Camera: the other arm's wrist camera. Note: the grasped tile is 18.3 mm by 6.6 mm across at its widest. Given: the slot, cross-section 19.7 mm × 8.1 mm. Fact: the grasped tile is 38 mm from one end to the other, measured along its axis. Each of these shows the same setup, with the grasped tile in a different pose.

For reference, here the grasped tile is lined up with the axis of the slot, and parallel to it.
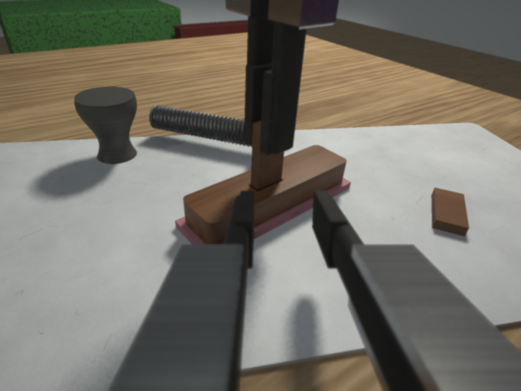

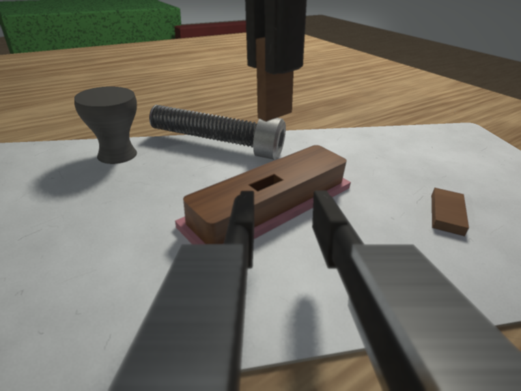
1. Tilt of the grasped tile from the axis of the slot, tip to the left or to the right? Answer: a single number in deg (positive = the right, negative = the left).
4
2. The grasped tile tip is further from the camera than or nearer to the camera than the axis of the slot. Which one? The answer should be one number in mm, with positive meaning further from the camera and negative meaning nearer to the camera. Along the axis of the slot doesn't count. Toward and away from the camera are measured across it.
1.7
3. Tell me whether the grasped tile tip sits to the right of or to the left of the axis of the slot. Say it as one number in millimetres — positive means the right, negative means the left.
2.1
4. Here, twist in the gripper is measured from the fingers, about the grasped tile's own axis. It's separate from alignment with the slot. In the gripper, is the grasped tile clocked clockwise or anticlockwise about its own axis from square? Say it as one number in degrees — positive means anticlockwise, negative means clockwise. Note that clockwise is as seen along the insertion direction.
0
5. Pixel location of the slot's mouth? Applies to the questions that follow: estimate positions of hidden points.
(266, 182)
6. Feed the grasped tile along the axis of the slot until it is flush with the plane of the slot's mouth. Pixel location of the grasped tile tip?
(269, 180)
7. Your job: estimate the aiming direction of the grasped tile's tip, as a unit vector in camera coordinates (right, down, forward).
[0.01, 0.82, 0.58]

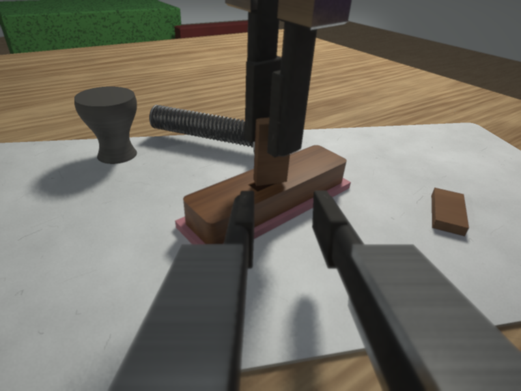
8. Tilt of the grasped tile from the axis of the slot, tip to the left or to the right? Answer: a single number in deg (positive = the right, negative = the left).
0
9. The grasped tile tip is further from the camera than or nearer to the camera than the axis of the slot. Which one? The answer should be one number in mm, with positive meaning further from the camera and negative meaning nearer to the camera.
-1.7
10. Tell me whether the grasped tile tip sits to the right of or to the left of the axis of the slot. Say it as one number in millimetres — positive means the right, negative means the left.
2.2
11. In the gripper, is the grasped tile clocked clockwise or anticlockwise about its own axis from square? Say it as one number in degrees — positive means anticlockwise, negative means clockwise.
-24
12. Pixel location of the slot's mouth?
(266, 182)
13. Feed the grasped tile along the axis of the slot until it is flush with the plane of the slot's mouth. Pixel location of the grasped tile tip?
(269, 184)
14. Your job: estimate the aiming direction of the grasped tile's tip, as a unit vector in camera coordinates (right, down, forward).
[-0.04, 0.79, 0.61]
